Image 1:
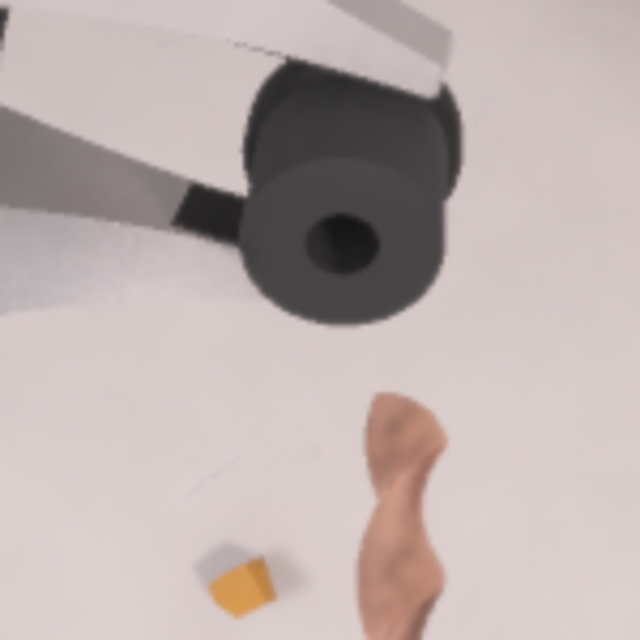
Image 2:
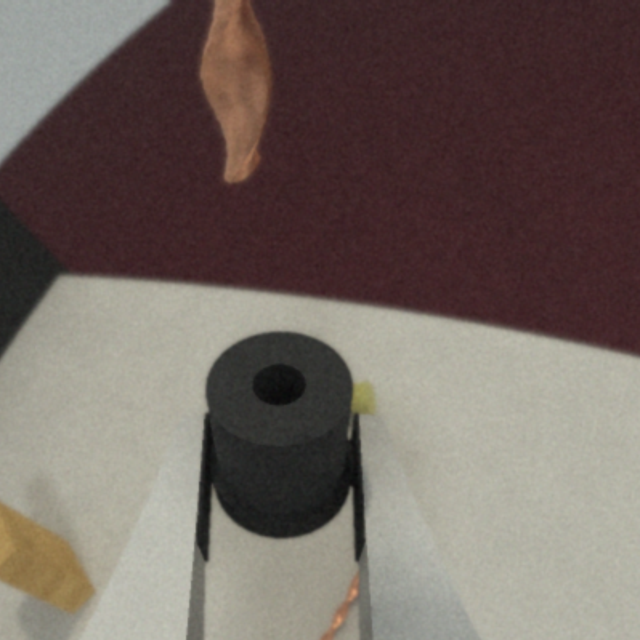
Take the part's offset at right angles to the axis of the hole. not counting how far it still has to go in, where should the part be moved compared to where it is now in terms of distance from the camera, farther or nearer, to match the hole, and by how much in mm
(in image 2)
nearer, 6 mm
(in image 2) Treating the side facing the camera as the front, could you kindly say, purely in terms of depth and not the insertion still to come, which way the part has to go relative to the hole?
Toward the front
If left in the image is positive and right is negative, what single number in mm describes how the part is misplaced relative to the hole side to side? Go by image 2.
+3 mm
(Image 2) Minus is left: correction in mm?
3 mm
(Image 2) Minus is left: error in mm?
-3 mm
